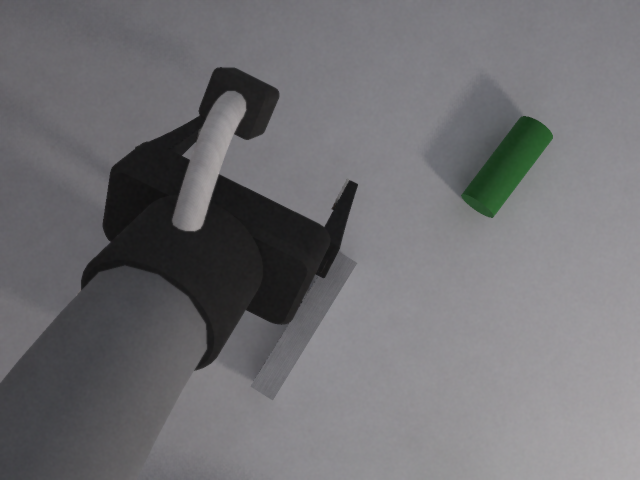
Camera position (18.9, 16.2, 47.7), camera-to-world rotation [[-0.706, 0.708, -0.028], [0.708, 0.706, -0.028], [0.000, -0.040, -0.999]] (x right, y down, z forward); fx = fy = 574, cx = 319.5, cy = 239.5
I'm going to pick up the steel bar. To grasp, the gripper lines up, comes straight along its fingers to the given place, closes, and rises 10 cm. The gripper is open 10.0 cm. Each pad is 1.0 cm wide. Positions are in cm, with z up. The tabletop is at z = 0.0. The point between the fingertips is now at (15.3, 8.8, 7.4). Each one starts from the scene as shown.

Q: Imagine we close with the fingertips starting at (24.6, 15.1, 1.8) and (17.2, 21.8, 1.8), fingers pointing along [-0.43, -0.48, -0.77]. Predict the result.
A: It swings in the fingers, since they grip too far from its center of mass.

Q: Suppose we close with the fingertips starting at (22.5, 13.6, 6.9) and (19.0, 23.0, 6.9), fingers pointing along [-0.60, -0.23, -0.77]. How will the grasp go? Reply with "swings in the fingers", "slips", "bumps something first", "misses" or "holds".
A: misses
